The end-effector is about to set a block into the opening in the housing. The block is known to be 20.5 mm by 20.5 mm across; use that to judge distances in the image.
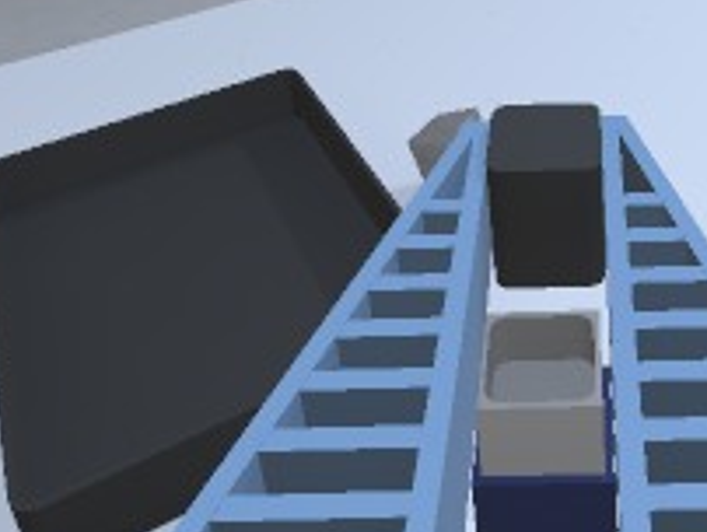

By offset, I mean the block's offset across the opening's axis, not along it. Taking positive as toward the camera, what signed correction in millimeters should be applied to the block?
+1.8 mm

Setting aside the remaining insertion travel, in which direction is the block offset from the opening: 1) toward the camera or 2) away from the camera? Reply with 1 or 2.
2

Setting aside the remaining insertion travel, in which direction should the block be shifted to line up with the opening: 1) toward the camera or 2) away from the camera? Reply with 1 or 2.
1

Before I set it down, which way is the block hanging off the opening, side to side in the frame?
Right

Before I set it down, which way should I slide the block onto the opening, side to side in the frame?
Left

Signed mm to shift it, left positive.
3.4 mm
